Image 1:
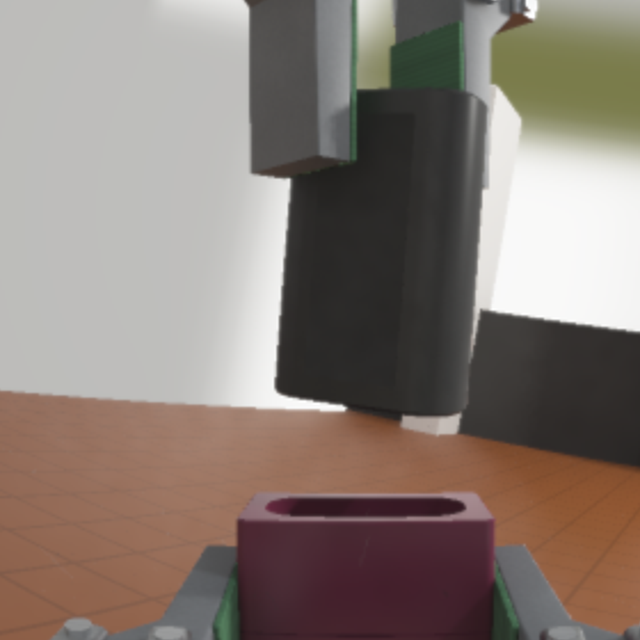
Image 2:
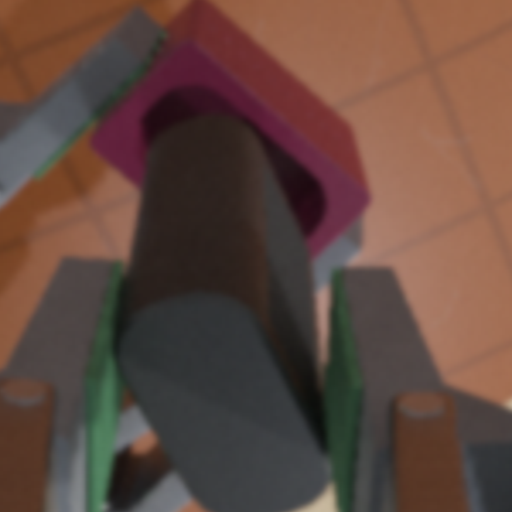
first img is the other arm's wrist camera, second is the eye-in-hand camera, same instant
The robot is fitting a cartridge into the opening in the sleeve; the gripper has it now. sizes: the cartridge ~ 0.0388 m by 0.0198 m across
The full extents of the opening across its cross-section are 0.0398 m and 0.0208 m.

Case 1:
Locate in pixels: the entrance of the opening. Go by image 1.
(365, 506)
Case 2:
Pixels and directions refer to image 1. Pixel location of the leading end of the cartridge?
(368, 402)
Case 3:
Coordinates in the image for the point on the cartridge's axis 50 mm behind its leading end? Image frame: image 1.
(387, 152)
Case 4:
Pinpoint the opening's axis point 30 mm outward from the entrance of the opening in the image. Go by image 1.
(365, 358)
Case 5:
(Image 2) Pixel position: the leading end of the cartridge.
(230, 213)
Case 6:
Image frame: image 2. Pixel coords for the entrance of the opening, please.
(231, 173)
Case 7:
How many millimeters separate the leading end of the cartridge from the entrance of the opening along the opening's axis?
21.2 mm
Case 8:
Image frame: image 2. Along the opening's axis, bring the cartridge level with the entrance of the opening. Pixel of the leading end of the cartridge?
(232, 174)
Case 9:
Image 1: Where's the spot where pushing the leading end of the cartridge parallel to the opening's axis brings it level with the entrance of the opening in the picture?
(368, 506)
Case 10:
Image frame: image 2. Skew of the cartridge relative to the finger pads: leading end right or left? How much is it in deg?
0 degrees
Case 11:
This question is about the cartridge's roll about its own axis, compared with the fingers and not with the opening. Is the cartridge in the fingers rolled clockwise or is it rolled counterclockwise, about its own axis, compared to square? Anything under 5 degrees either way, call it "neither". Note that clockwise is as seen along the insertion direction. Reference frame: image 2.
Counterclockwise
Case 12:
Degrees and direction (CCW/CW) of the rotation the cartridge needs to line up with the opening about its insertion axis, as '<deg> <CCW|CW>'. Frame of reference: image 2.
25 CCW
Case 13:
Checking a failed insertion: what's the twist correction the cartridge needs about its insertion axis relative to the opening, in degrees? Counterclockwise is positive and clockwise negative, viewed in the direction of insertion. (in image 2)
25°
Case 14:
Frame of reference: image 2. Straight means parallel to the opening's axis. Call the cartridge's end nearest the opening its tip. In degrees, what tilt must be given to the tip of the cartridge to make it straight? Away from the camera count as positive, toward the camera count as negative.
+6°
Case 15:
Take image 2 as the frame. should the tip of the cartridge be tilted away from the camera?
yes
